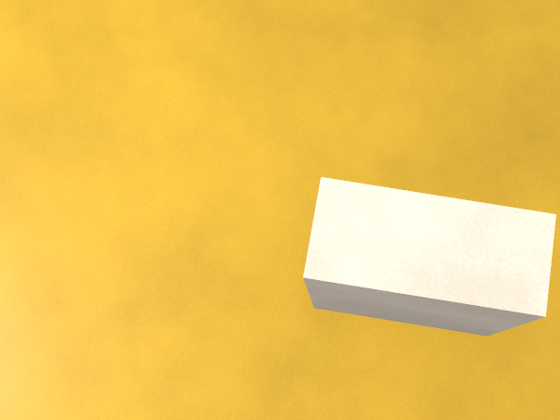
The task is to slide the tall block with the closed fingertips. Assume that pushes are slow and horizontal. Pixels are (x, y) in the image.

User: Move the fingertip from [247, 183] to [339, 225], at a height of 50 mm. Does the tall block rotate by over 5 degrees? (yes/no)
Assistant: no
